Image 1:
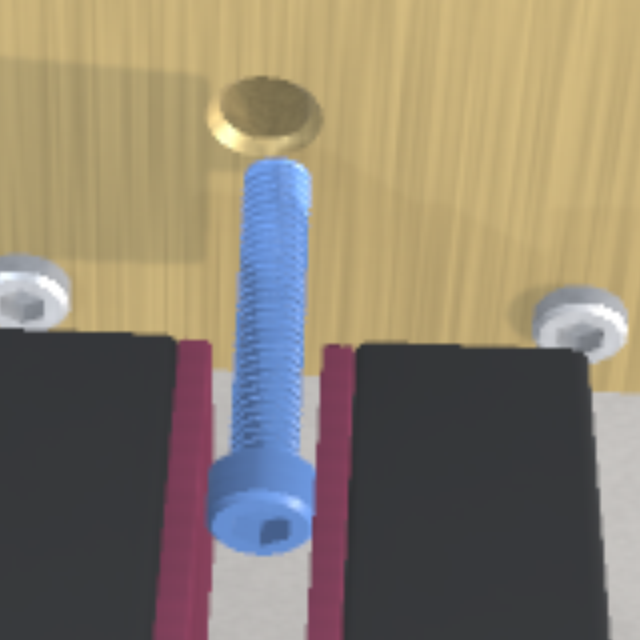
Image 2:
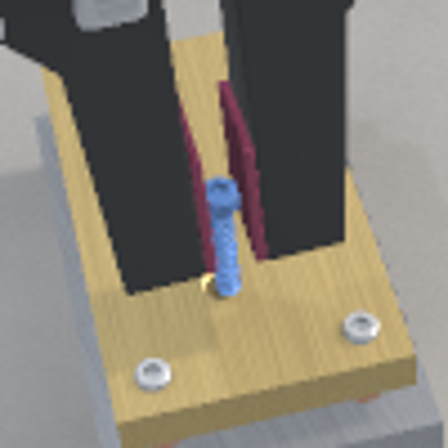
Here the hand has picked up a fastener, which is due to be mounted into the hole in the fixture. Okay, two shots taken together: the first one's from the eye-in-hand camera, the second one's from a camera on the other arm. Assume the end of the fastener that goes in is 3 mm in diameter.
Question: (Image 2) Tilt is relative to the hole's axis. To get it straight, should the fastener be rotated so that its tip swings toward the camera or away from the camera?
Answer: Toward the camera
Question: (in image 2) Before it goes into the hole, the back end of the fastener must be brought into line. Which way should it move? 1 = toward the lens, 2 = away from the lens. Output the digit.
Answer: 2
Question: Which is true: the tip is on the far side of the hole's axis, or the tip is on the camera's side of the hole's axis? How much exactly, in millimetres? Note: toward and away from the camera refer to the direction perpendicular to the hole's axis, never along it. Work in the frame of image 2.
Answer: 2.1 mm to the camera's side
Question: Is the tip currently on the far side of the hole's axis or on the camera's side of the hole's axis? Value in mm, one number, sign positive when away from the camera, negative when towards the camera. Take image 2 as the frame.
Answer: -2.1
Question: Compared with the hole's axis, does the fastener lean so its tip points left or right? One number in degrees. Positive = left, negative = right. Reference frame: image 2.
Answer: 1
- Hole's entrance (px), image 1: [264, 117]
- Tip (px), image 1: [277, 177]
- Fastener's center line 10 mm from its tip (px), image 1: [268, 360]
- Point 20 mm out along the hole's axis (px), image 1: [239, 481]
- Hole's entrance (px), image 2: [221, 283]
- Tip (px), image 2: [228, 288]
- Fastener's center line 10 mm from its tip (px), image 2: [223, 237]
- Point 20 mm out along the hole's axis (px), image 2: [205, 174]
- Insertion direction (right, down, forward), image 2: [0.04, 0.67, 0.74]
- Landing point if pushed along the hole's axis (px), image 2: [229, 295]
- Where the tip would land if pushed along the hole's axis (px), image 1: [278, 152]
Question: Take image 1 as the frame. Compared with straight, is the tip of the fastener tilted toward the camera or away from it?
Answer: The tip is tilted 3° toward the camera.
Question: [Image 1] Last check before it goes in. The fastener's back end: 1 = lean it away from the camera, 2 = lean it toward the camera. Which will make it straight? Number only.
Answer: 2
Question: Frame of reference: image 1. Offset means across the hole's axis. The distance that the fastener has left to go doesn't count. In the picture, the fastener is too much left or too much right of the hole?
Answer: Too much right
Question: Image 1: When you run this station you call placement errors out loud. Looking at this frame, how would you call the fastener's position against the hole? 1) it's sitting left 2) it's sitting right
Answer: 2
